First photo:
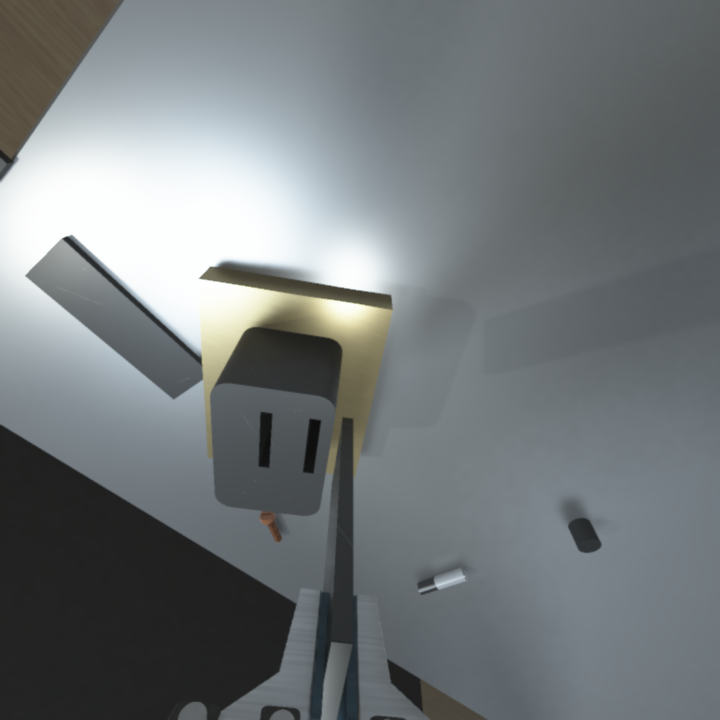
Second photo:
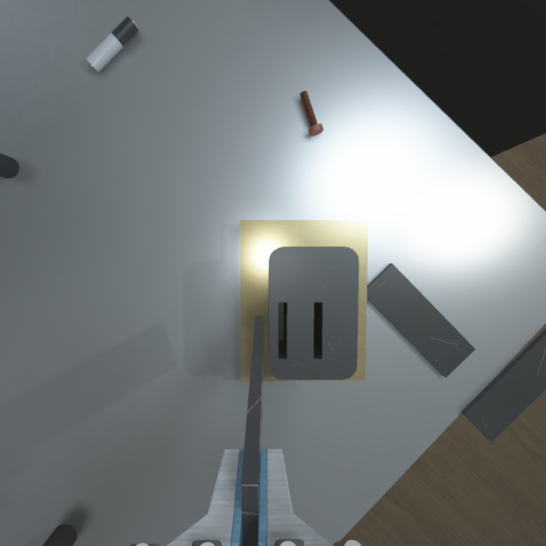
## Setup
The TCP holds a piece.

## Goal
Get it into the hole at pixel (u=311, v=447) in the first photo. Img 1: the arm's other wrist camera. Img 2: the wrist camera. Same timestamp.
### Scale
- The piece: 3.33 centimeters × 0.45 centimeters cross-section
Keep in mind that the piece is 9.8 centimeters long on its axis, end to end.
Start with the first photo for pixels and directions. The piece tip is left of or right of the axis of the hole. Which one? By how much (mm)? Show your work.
Tip at [342, 451], hole at [311, 447]
Gap along the axis ≈ 5.3 mm
Pushed straight in, it lands at [342, 443]
Its miss has a component of 30.5 px right
Scale that way ≈ 2.23 px/mm
Offset = 30.5 / 2.23 = 13.7 mm
Final answer: Right, 13.7 mm
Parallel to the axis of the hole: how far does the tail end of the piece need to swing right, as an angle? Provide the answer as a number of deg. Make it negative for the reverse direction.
0
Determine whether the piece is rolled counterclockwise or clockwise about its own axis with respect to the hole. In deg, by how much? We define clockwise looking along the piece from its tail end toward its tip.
0°
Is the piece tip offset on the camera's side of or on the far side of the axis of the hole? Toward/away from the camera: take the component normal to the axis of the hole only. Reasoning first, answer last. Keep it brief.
The first photo: tip at [342, 451], hole at [311, 447]
The second photo: tip at [259, 342], hole at [282, 330]
Let g be the gap along the axis, d the offset away from the first photo's camera, and s the offset to the right in the first photo
s ≈ 13.6 mm
In the first photo it looks -0.1 mm out along the axis: 0.71 g + 0.7 d - 0.04 s = -0.1
In the second photo it looks 3.6 mm out along the axis: 0.24 g - 0.95 d - 0.17 s = 3.6
Solving: g = 5.4 mm, d = -4.9 mm
Final answer: Camera's side
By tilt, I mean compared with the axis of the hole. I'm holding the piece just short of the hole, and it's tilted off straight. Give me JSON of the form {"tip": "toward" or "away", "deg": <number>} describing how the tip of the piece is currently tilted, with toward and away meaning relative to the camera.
{"tip": "away", "deg": 15}
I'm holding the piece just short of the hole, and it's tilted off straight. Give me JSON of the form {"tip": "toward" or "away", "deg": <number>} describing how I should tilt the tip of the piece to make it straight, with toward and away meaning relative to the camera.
{"tip": "toward", "deg": 15}
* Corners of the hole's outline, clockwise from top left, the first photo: [309, 418], [321, 420], [313, 473], [302, 472]
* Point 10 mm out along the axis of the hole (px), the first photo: [308, 464]
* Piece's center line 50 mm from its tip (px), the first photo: [338, 534]
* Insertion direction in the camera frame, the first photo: [0.03, -0.54, 0.84]
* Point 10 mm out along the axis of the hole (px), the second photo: [283, 335]
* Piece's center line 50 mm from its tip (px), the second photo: [256, 404]
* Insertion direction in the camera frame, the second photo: [-0.02, -0.06, 1.00]
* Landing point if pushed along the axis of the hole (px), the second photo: [259, 339]
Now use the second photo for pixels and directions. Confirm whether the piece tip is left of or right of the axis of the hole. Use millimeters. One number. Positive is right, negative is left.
-13.5
